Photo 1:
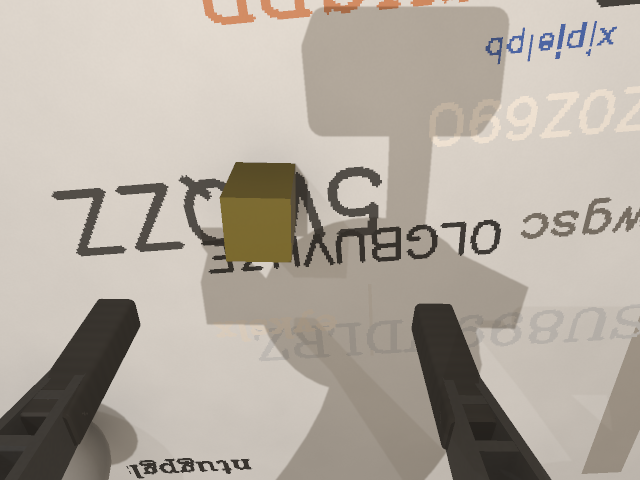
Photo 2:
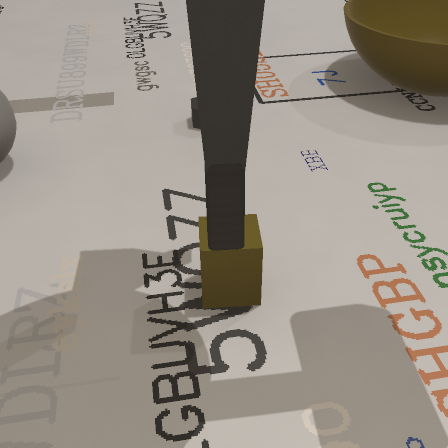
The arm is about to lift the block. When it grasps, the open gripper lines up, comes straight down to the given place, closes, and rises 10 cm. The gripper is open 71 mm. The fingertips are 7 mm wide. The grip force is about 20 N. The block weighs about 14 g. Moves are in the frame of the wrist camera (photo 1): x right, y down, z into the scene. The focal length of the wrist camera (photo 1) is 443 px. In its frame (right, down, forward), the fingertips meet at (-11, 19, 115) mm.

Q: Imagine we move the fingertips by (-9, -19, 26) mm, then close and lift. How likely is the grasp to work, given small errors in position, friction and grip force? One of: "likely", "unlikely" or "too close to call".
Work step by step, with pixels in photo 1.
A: Open fingertips: (142, 240) and (366, 244)
Their height above the table: 34 mm
Way in: clear.
Between the pads: nothing. They close 4 mm short of it.
Answer: unlikely
